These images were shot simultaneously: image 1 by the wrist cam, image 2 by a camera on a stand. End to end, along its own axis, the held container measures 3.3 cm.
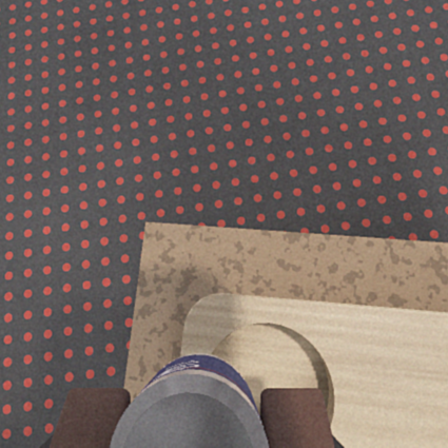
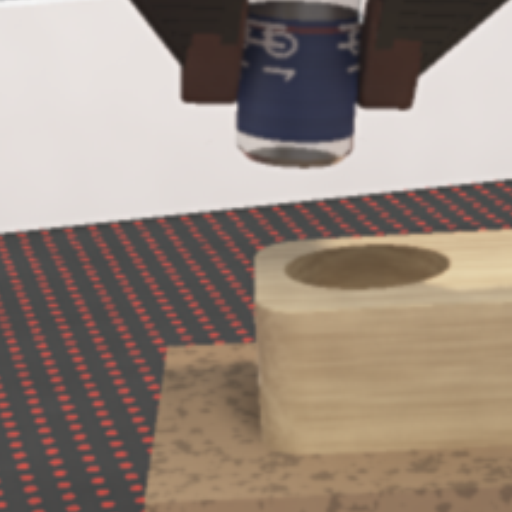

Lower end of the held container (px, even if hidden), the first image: [198, 413]
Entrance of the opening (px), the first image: [266, 394]
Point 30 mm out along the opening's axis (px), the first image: [263, 422]
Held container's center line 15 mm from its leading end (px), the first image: [194, 432]
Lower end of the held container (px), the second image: [293, 157]
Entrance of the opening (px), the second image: [367, 266]
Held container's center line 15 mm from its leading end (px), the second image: [297, 74]
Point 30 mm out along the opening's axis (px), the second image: [359, 104]
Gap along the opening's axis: 21 mm
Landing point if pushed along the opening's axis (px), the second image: [299, 271]
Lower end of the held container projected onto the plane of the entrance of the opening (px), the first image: [212, 395]
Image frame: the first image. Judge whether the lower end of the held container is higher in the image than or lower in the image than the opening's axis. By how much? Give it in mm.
0 mm
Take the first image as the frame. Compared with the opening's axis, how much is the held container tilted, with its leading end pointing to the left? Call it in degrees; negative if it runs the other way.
5.9
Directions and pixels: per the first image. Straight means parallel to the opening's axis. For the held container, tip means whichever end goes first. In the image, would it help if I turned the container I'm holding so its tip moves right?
Yes
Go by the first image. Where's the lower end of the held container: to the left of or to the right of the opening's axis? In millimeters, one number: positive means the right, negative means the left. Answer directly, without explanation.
-12
